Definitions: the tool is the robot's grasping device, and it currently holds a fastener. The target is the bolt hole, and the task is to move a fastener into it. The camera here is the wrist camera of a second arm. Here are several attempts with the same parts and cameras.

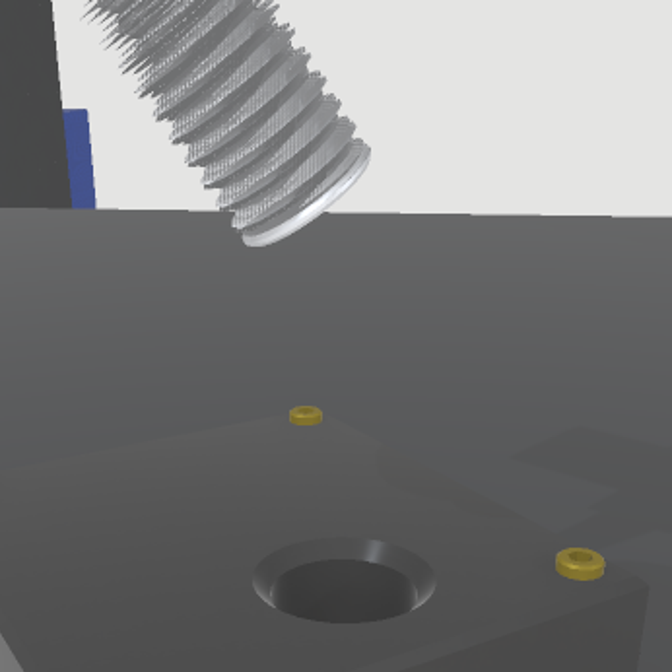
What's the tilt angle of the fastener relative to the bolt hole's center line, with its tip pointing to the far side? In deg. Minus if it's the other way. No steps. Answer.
+10

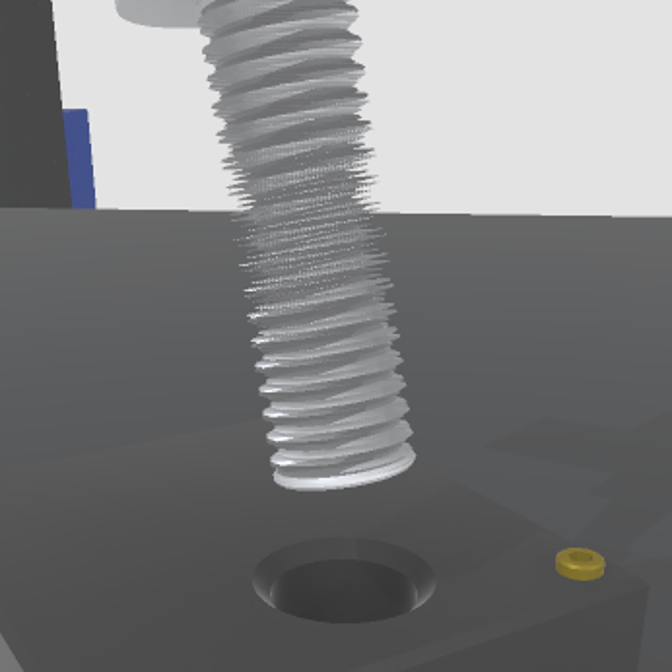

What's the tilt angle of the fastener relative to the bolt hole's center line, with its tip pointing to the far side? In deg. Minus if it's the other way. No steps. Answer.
-9

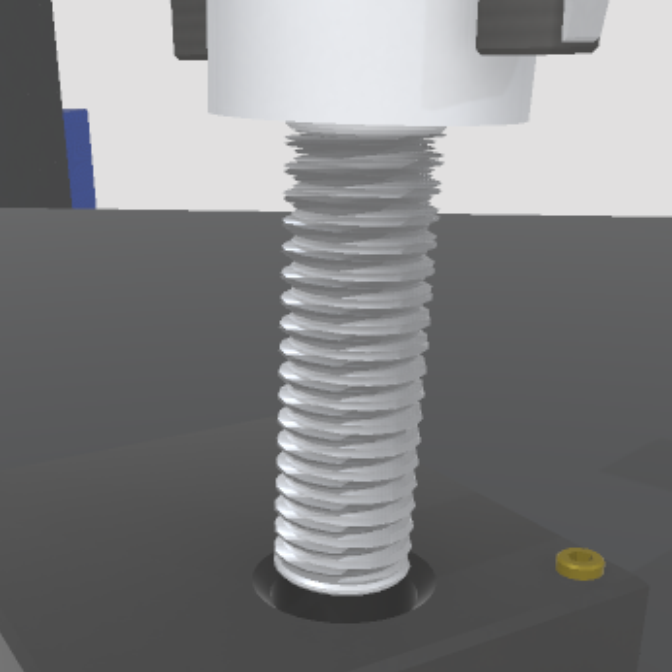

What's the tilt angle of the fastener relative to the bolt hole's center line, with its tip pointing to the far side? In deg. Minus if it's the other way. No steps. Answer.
0

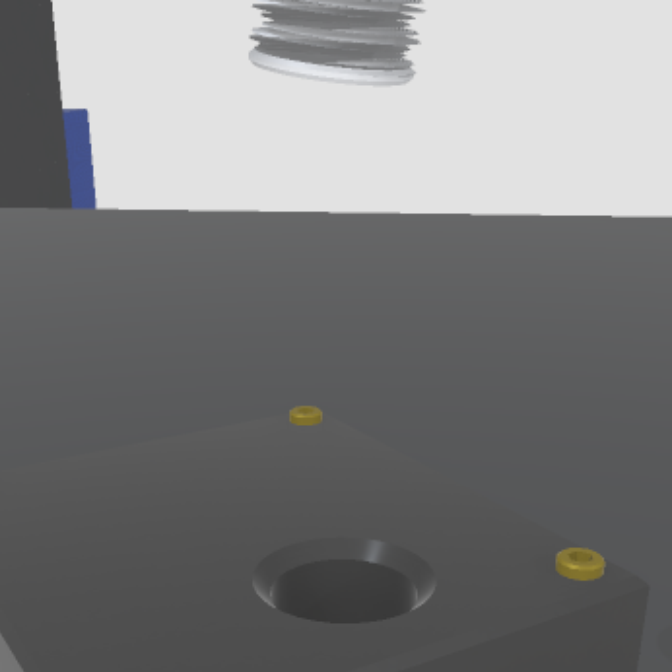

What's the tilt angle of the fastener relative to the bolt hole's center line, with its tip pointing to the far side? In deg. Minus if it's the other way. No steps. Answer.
+6

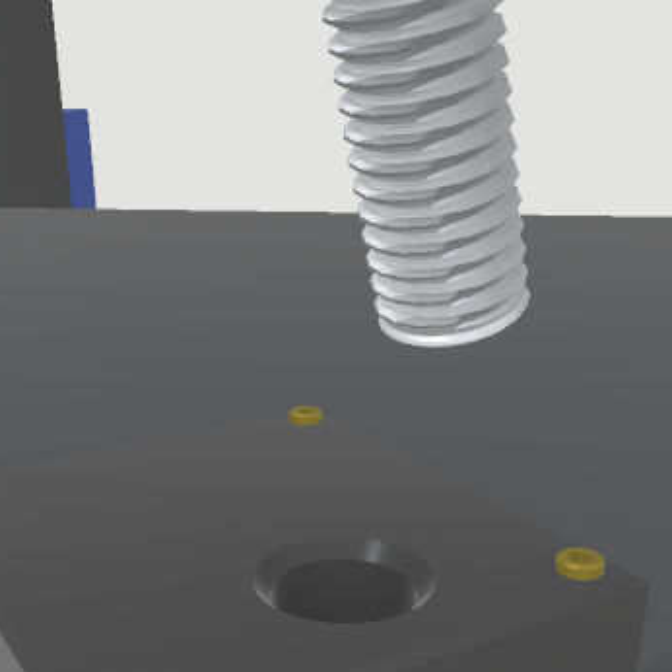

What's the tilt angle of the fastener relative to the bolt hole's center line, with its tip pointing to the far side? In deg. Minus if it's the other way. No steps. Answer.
+14

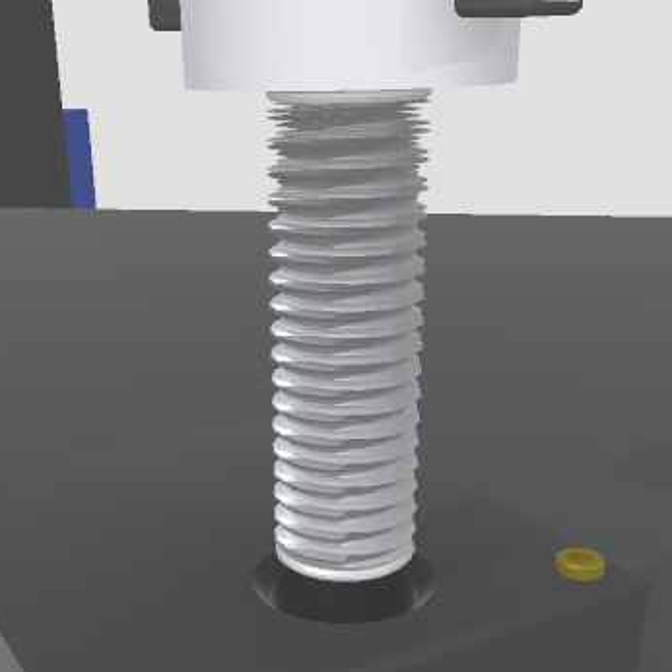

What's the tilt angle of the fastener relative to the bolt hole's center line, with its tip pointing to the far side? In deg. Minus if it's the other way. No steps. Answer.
0

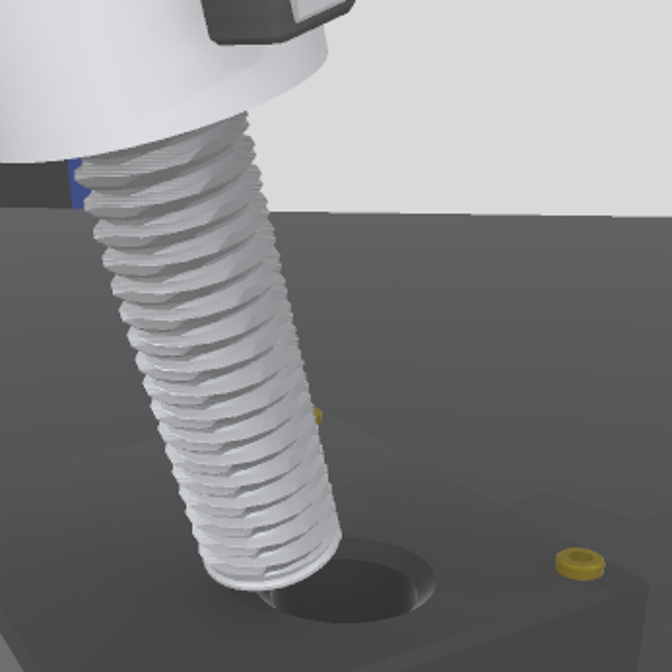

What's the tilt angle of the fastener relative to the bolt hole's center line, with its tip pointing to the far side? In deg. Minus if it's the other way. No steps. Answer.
+12

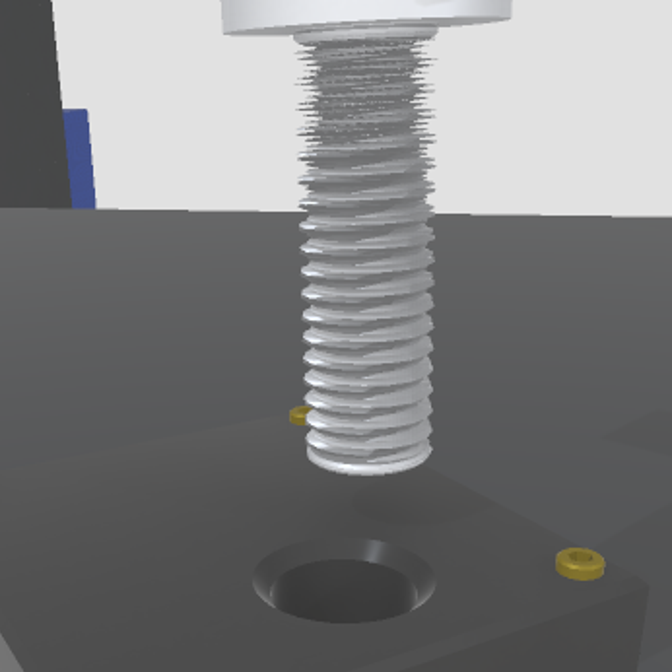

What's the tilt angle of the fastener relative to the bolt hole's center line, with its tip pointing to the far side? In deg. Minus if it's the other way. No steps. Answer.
-1
